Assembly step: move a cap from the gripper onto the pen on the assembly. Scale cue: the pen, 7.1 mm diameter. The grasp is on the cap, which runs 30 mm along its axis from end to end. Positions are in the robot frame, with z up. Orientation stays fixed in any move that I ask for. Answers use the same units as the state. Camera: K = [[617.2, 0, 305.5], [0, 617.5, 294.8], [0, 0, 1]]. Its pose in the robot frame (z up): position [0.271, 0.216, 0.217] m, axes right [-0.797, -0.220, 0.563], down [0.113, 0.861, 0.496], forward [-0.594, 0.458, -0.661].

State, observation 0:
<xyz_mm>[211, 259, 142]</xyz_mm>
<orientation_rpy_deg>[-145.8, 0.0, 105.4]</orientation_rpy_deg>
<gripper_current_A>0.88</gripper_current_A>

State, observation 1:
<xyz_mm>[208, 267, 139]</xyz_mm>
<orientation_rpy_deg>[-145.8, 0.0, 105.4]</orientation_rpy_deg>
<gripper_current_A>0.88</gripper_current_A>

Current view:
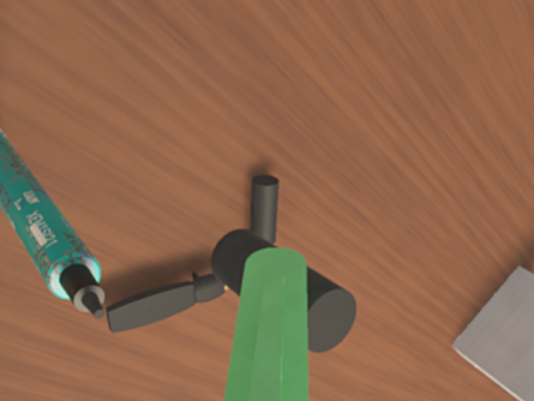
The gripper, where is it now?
[208, 267, 139]
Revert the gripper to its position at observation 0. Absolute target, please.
[211, 259, 142]
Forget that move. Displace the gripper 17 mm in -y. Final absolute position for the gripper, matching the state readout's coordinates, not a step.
[208, 250, 139]
